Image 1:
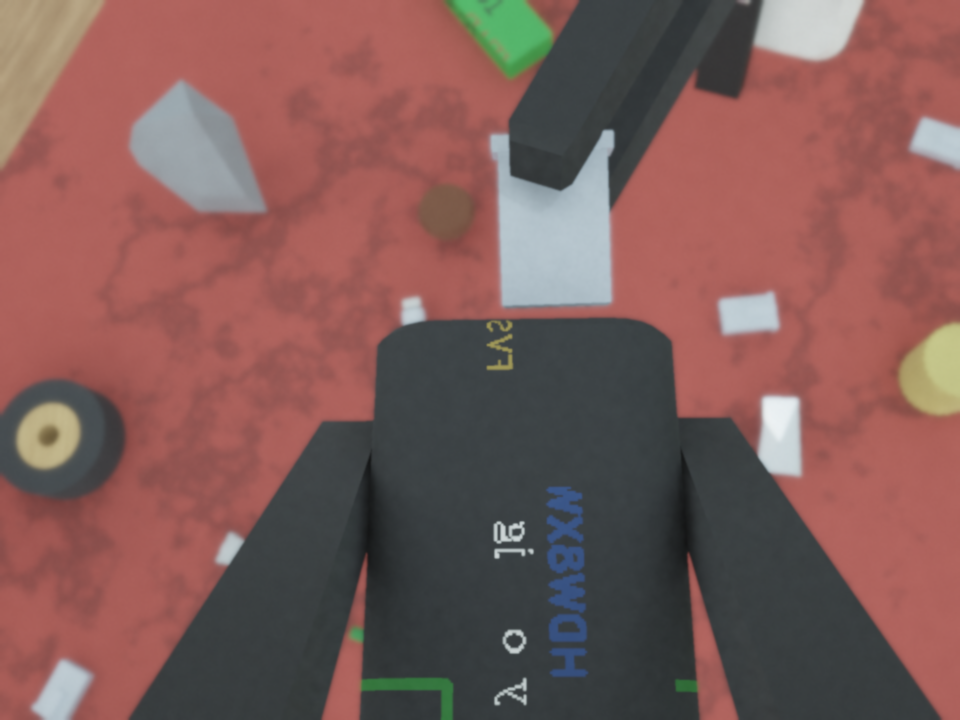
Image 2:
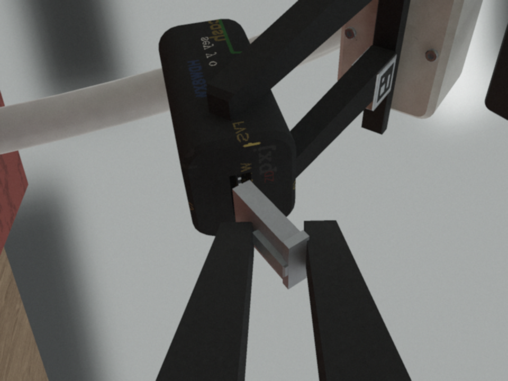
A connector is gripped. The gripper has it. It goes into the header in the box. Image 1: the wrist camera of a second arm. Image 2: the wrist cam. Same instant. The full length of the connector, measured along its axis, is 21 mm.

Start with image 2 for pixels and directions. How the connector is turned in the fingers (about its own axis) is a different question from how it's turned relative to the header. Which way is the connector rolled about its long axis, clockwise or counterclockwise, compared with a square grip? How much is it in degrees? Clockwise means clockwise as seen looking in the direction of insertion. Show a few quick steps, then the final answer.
Across its leading end, its midline runs from (233, 207) to (250, 199)
Square in the fingers, that would run from (233, 208) to (250, 199)
So it's rolled about 1° clockwise
=> Clockwise, 1°
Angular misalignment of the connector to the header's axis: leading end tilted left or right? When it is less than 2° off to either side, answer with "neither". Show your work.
Leading end at (242, 203)
20 mm back along its center line: (296, 262)
If it were straight, that would be at (263, 274)
The difference has a component of 35.9 px right
At about 4.96 px/mm, that's 35.9 / 4.96 = 7.2 mm
Its tail end leans asin(7.2 / 20) = 21° that way, so its leading end points left
=> Left
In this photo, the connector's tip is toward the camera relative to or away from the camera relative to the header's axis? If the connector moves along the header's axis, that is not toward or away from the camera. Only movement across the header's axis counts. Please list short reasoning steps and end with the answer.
Image 2: leading end at (242, 203), header at (241, 194)
Image 1: leading end at (556, 307), header at (516, 361)
Let g be the gap along the axis, d the offset away from image 2's camera, and s the offset to the right in image 2
s ≈ -0.6 mm
In image 2 it looks 2.0 mm out along the axis: 0.73 g + 0.69 d = 2.0
In image 1 it looks 4.9 mm across the axis (right is positive): -0.99 d + 0.12 s = 4.9
Solving: g = 7.5 mm, d = -5.0 mm
=> Toward
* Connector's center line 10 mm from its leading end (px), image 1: (553, 224)
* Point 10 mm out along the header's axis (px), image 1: (515, 284)
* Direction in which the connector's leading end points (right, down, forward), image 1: [0.03, 1.00, 0.01]
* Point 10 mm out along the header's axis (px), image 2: (251, 224)
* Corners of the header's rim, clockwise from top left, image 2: (229, 176), (250, 172), (253, 210), (233, 215)
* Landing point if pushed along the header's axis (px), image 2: (235, 181)
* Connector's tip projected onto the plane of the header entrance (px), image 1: (557, 364)
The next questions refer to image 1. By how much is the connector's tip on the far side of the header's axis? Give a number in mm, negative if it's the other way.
1.3
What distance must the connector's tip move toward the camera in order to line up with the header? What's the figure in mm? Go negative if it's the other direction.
1.3
